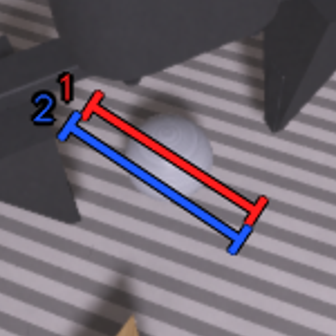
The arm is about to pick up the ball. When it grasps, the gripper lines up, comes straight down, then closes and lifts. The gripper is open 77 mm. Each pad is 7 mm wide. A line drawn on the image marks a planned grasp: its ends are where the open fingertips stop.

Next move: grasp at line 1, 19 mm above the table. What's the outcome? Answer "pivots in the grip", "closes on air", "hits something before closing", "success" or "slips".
success
